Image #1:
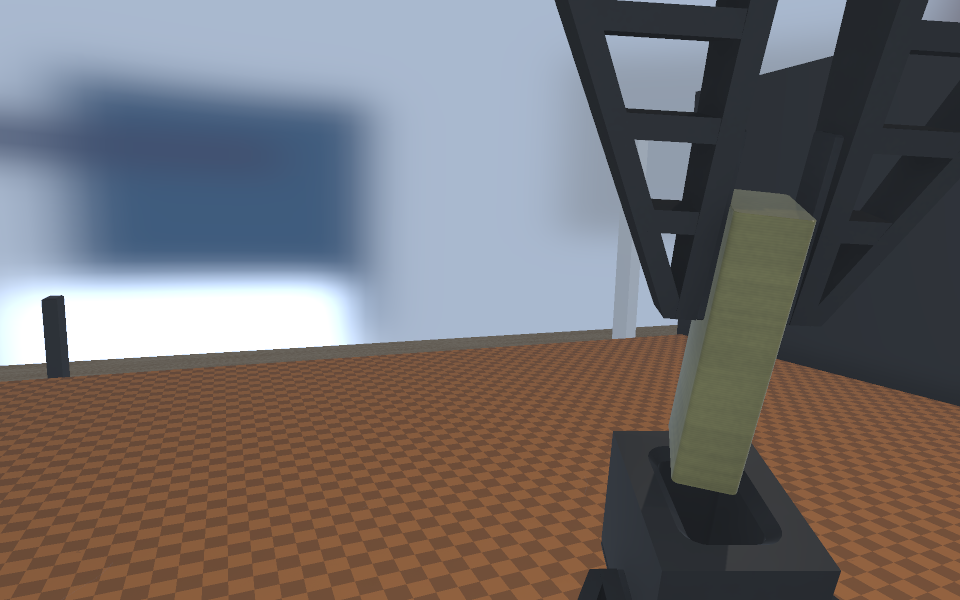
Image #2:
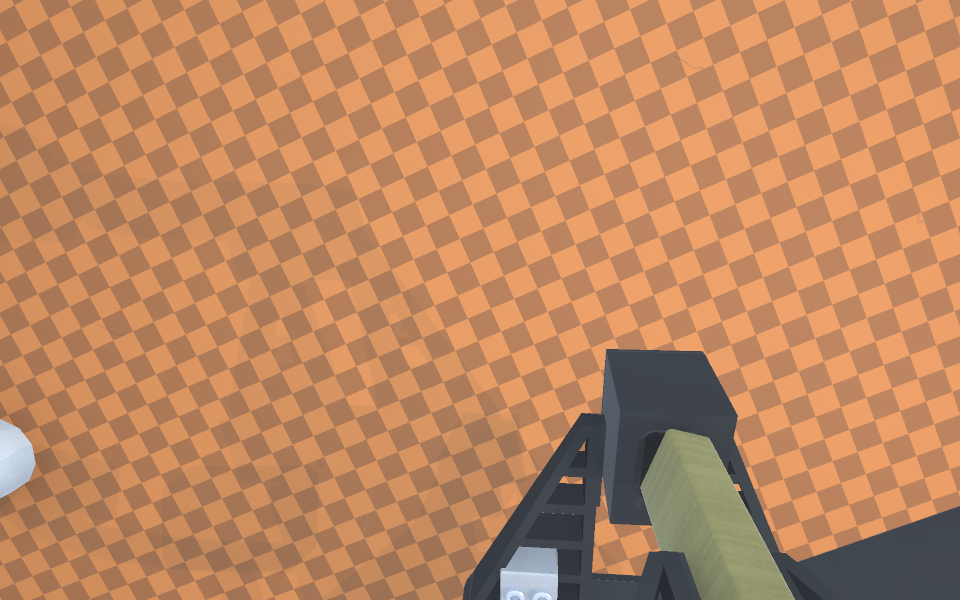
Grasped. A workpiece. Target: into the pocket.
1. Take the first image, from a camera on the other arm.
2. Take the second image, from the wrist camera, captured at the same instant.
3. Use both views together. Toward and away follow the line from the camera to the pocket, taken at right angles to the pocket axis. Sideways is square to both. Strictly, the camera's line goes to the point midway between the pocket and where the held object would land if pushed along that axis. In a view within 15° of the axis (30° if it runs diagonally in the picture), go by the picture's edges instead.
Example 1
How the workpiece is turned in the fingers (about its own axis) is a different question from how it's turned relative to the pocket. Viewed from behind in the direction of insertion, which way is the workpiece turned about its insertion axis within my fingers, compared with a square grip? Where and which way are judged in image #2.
Clockwise
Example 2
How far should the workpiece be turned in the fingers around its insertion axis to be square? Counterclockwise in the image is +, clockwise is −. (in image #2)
15°
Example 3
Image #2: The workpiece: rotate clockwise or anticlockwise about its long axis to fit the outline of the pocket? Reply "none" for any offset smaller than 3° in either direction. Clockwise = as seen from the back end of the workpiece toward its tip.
Anticlockwise
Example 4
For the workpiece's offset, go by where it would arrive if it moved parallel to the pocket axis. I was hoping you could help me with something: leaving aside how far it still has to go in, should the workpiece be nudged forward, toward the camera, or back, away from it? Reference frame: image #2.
back
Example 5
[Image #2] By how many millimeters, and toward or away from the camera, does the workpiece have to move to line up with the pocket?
4.9 mm away from the camera.
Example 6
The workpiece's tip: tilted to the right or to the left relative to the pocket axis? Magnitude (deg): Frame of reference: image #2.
Left, 3°
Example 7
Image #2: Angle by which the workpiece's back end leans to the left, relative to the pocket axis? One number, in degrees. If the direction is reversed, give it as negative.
-3
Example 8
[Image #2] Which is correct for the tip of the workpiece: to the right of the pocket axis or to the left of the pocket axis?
Right
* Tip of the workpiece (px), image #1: (699, 455)
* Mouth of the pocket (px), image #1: (709, 489)
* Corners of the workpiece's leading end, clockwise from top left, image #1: (668, 422), (724, 432), (737, 496), (671, 482)
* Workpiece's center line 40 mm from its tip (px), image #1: (755, 234)
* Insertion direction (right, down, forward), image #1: [0.00, 0.92, 0.39]
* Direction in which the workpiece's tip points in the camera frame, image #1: [-0.06, 0.92, 0.39]
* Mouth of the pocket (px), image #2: (670, 472)
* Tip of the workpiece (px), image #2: (674, 464)
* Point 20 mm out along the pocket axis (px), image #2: (690, 539)
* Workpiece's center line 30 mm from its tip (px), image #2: (720, 576)
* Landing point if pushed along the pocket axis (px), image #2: (671, 455)
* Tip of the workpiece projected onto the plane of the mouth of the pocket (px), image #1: (697, 470)
